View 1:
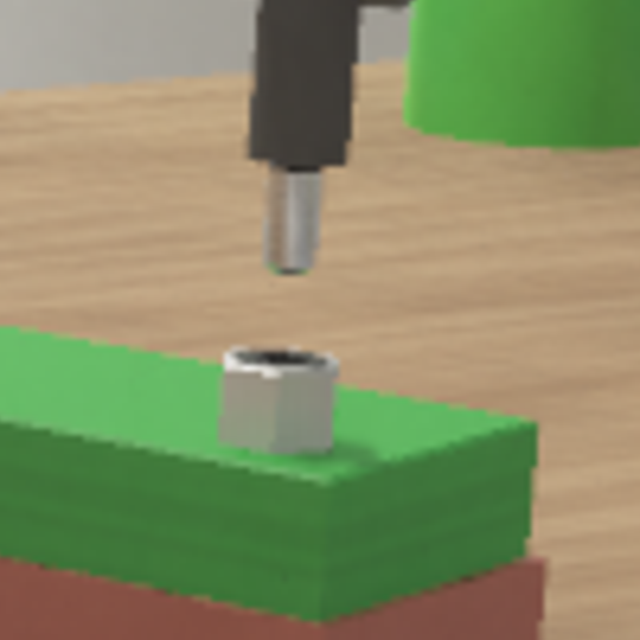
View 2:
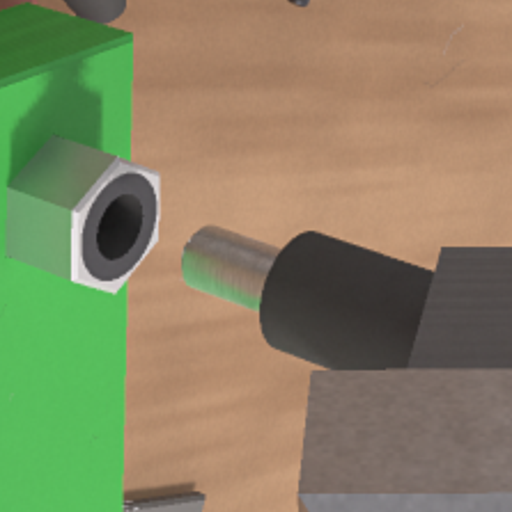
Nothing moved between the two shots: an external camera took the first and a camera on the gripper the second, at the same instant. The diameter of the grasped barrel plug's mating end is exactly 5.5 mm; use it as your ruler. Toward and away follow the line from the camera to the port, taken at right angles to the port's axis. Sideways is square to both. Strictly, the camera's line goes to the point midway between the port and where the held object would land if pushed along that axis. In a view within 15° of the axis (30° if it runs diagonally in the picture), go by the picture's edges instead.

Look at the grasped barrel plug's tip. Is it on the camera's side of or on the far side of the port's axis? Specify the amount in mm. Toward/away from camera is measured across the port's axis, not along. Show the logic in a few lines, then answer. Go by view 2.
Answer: View 2: tip at (196, 253), port at (119, 226)
View 1: tip at (288, 271), port at (281, 359)
Let g be the gap along the axis, d the offset away from view 2's camera, and s the offset downward in view 2
s ≈ 0.0 mm
In view 2 it looks 6.9 mm out along the axis: 0.79 g + 0.61 d = 6.9
In view 1 it looks 0.0 mm across the axis (right is positive): -0.88 d - 0.47 s = 0.0
Solving: g = 8.7 mm, d = 0.0 mm
Answer: 0.0 mm
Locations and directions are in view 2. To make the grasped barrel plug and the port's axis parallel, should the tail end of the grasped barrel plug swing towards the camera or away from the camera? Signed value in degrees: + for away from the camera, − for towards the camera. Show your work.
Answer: If it were straight, the grasped barrel plug would be seen about 54° from end-on
It's seen about 54° from end-on
Its tail end leans 54 - 54 = 0°
Answer: 0
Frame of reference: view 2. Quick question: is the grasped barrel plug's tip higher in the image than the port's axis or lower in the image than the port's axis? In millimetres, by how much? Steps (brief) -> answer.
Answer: Tip at (196, 253), port at (119, 226)
Gap along the axis ≈ 8.7 mm
Pushed straight in, it lands at (119, 226)
Its miss has a component of 0.4 px up in the image
Scale that way ≈ 11.79 px/mm
Offset = 0.4 / 11.79 = 0.0 mm
Answer: 0.0 mm
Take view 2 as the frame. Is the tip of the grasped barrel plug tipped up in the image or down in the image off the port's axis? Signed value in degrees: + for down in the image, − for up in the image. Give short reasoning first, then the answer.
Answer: Tip at (196, 253)
20 mm back along its center line: (386, 322)
If it were straight, that would be at (386, 322)
The difference has a component of 0.1 px down in the image
At about 12.91 px/mm, that's 0.1 / 12.91 = 0.0 mm
Its tail end leans asin(0.0 / 20) = 0° that way
Answer: 0
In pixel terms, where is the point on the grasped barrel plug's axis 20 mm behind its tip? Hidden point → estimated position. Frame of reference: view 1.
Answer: (304, 66)
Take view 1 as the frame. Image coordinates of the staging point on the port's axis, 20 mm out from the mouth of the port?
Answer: (296, 156)
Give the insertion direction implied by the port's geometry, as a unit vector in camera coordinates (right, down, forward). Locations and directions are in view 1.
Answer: [-0.03, 0.95, 0.32]
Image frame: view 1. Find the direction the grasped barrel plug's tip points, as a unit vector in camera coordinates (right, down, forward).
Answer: [-0.04, 0.95, 0.32]
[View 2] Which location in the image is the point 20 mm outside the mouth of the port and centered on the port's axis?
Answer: (300, 291)
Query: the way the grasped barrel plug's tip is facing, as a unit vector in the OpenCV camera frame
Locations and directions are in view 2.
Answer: [-0.82, -0.14, 0.55]
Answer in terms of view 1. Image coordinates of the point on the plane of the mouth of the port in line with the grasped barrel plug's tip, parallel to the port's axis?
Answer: (281, 359)
